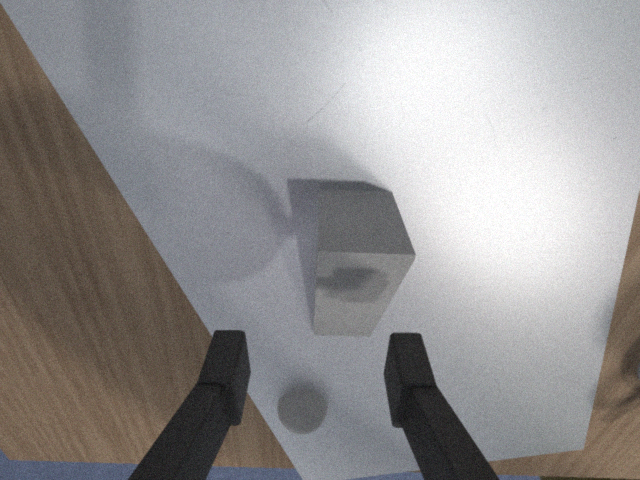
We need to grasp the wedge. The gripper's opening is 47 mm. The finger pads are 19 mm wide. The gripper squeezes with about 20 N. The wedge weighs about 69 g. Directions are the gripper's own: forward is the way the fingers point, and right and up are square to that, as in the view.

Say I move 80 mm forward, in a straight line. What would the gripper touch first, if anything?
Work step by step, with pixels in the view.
Path of the gripper's tip: (317, 353) to (319, 231)
Height above the table: 64 mm to -16 mm
After 25 mm, a finger hits the wedge at (400, 283).
Answer: The wedge

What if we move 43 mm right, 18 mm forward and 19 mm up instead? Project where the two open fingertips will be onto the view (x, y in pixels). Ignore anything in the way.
(372, 278) and (505, 280)

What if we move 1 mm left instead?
(244, 352) and (382, 354)
